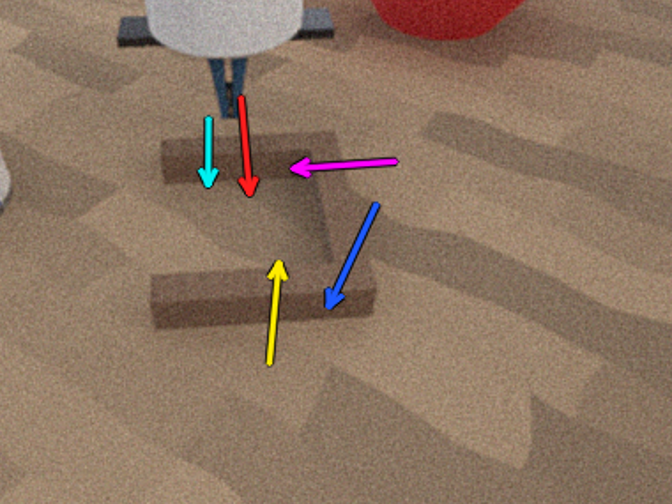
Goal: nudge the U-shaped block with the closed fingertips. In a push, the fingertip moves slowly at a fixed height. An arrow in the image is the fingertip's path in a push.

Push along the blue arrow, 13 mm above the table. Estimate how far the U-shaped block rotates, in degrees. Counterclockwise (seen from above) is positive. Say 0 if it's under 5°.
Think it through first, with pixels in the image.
The push goes from (376, 204) to (329, 306).
In the image, it goes mostly down.
The center of mass is at (279, 217). Projected to the push's height, it's at (279, 212).
The push's line passes right of the center of mass.
Pushing down, right of the center of mass, turns it clockwise.
Answer: -14
